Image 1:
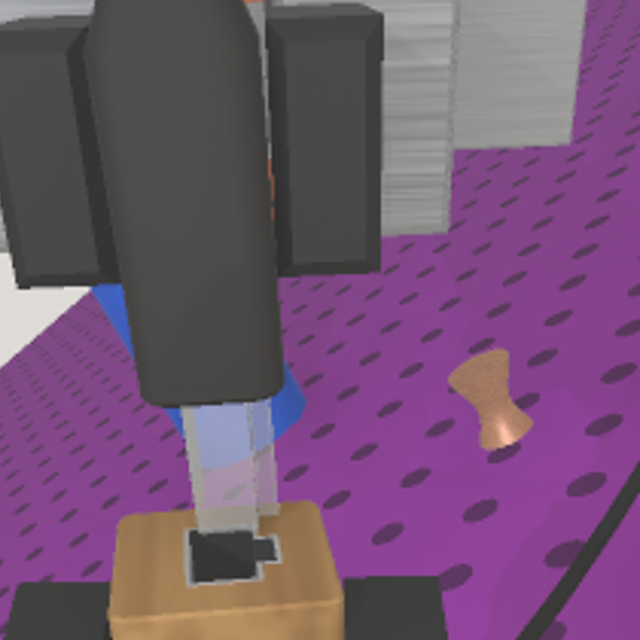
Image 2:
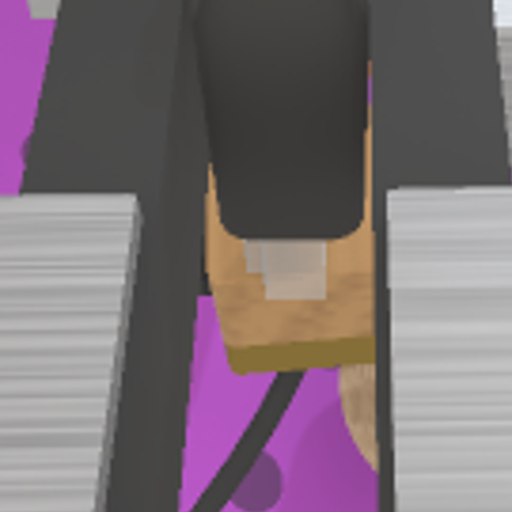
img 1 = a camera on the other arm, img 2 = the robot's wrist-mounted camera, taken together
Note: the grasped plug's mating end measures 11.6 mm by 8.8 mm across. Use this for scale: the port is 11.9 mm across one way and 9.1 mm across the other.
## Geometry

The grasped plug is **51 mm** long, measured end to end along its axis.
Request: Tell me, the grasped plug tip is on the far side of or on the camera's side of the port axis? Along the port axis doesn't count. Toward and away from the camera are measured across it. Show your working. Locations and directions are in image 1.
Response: Image 1: tip at (230, 509), port at (222, 553)
Image 2: tip at (297, 254), port at (304, 187)
Let g be the gap along the axis, d the offset away from image 1's camera, and s the offset to the right in image 1
s ≈ 1.3 mm
In image 1 it looks 4.9 mm out along the axis: 0.88 g + 0.47 d = 4.9
In image 2 it looks -7.5 mm out along the axis: 0.56 g - 0.83 d + 0.02 s = -7.5
Solving: g = 0.5 mm, d = 9.4 mm
So: far side
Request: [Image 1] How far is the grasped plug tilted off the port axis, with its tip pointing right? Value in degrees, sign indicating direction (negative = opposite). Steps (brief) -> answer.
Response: Tip at (230, 509)
30 mm back along its center line: (196, 225)
If it were straight, that would be at (205, 224)
The difference has a component of 8.6 px left
At about 10.42 px/mm, that's 8.6 / 10.42 = 0.8 mm
Its back end leans asin(0.8 / 30) = 2° that way, so its tip points right
So: 2
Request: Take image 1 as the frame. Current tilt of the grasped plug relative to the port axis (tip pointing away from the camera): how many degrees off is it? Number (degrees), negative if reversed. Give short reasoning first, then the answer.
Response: If it were straight, the grasped plug would be seen about 65° from end-on
It's seen about 64° from end-on
Its back end leans 65 - 64 = 1° towards the camera, so its tip points away from the camera
So: 1
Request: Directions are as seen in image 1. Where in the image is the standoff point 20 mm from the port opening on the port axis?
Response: (204, 365)
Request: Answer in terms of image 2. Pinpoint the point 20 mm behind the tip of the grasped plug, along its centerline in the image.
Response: (291, 150)
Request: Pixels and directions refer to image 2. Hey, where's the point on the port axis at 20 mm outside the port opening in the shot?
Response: (295, 82)
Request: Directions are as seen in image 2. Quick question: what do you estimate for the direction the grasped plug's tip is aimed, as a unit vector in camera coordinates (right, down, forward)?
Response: [-0.02, 0.64, 0.77]
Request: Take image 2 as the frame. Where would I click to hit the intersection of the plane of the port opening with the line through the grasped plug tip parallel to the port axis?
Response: (297, 257)
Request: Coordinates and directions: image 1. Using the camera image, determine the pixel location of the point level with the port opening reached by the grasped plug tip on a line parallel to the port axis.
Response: (230, 514)
